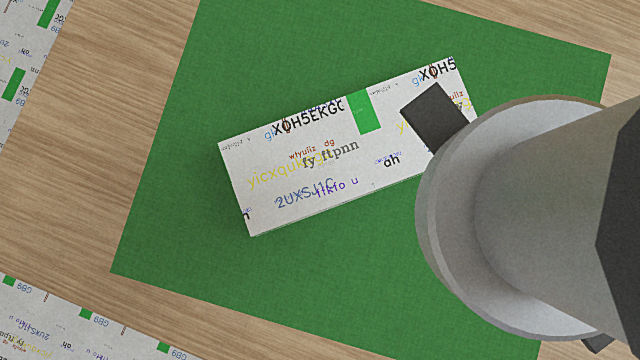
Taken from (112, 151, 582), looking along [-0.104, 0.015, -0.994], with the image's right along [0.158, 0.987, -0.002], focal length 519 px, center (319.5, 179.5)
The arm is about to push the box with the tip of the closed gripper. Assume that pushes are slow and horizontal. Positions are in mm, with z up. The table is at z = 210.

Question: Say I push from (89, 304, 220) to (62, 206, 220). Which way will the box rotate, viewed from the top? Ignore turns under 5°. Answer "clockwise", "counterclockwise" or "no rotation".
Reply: counterclockwise
